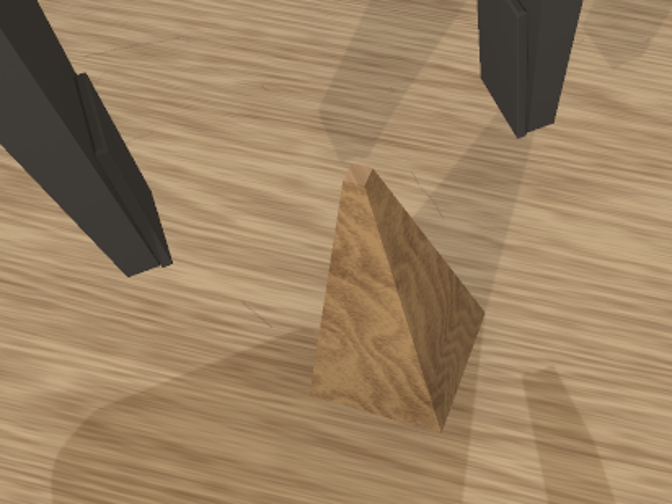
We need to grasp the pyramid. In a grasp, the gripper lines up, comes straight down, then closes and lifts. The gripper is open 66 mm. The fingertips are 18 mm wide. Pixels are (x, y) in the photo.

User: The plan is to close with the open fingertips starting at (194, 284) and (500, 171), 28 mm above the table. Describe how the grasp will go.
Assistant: It slips out as the fingers close.
